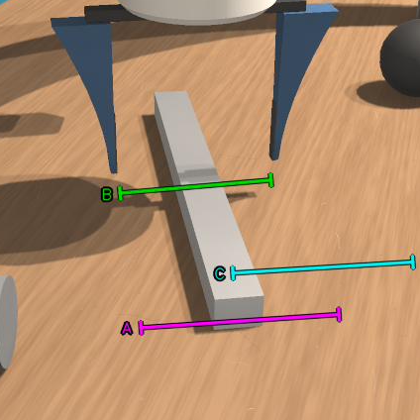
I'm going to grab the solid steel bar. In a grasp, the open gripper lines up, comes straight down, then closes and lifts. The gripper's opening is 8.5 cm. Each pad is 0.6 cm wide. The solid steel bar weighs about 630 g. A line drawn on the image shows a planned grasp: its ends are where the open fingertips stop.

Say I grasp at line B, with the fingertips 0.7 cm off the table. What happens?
It's held firmly, and lifts cleanly.
